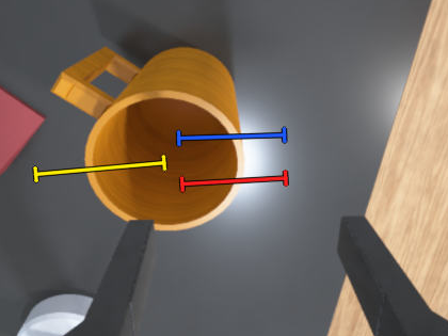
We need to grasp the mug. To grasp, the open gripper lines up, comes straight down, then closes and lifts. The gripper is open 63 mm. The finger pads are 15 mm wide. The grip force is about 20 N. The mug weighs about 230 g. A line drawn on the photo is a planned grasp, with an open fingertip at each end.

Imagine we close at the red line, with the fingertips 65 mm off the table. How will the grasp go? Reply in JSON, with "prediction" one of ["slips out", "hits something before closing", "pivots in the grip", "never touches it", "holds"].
{"prediction": "hits something before closing"}
